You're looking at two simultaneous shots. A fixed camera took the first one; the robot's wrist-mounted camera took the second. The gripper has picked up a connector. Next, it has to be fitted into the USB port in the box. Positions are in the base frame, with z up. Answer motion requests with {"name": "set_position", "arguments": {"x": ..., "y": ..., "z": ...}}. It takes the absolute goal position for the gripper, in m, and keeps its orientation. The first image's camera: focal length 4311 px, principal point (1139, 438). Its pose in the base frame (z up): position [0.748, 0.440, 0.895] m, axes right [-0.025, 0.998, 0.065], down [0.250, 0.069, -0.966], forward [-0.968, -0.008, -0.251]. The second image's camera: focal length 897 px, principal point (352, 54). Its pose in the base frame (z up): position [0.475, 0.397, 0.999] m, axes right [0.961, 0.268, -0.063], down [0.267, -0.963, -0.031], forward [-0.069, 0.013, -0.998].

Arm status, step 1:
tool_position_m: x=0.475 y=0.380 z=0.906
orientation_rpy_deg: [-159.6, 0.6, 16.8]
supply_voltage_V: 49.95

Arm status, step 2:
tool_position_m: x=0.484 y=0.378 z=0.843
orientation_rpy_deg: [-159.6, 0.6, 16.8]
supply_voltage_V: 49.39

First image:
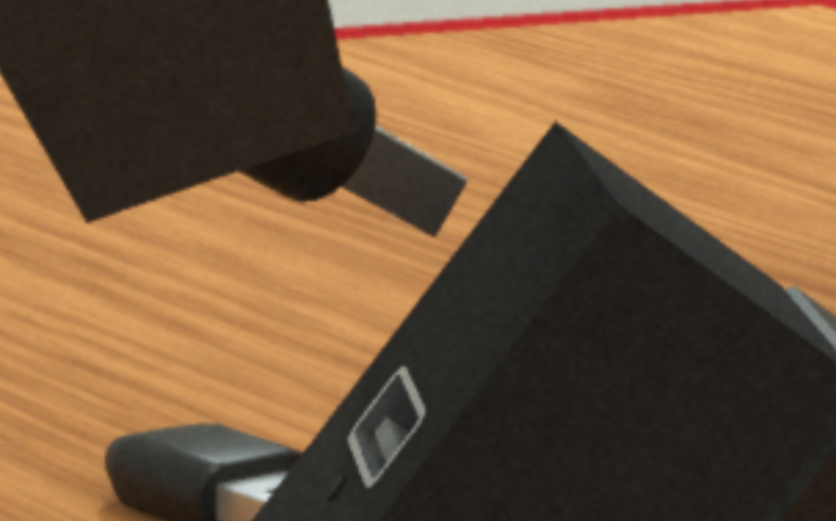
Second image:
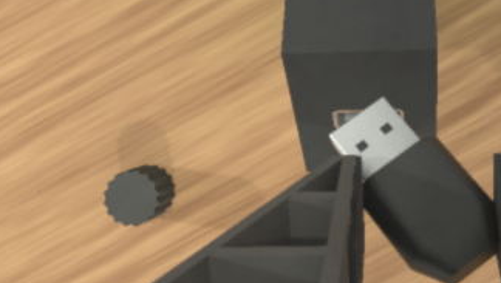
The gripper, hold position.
{"name": "set_position", "arguments": {"x": 0.484, "y": 0.378, "z": 0.843}}

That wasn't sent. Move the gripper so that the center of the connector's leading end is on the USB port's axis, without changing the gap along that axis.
{"name": "set_position", "arguments": {"x": 0.487, "y": 0.371, "z": 0.832}}
